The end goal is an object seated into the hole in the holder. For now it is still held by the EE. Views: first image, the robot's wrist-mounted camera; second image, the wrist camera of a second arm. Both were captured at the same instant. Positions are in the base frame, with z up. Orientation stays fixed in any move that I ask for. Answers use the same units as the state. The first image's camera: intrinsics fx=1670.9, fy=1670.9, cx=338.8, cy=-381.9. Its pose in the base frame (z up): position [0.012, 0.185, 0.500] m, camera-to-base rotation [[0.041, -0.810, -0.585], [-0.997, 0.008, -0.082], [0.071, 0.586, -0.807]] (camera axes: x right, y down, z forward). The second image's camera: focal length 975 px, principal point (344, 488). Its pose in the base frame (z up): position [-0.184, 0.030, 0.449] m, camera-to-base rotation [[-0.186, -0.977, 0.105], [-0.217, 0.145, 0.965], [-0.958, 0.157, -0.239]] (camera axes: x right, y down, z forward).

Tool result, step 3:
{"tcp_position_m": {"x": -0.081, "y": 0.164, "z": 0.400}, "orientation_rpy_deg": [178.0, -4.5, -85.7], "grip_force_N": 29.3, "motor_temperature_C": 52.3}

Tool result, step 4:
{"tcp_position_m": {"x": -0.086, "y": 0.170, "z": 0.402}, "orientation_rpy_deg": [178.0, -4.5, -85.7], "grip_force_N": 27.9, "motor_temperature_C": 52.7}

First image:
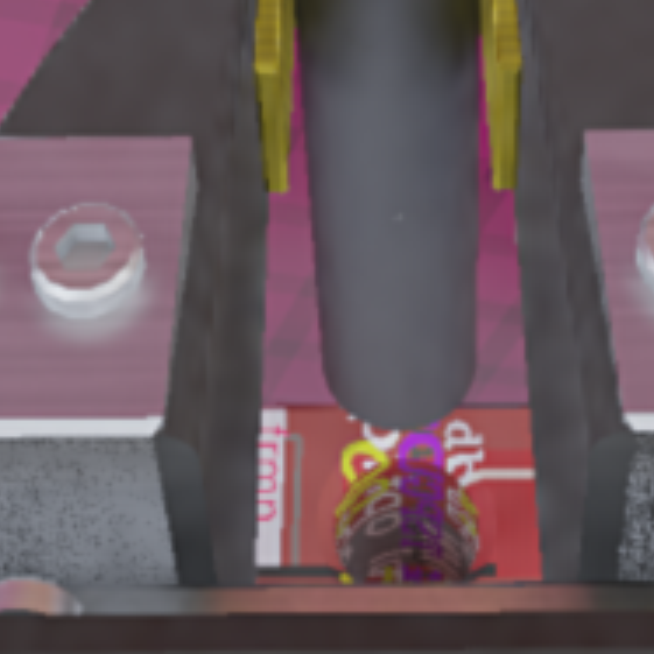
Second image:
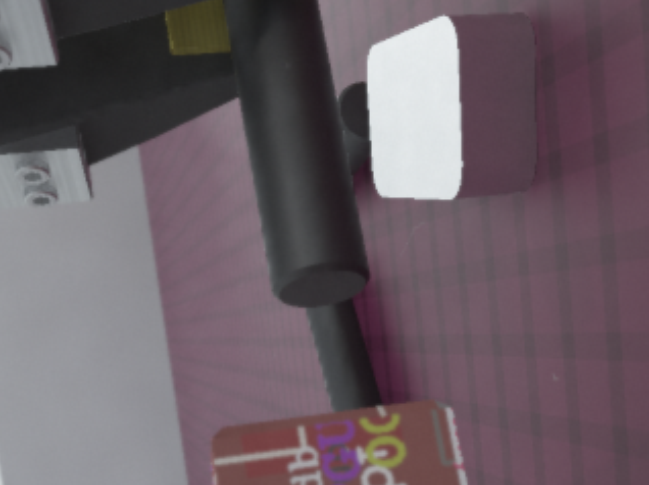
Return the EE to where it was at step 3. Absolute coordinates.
{"x": -0.081, "y": 0.164, "z": 0.400}

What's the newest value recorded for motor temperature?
52.7 C

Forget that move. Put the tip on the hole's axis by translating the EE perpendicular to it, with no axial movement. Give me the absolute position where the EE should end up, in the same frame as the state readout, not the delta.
{"x": -0.086, "y": 0.170, "z": 0.405}

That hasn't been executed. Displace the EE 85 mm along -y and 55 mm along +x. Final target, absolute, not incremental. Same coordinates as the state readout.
{"x": -0.031, "y": 0.085, "z": 0.402}
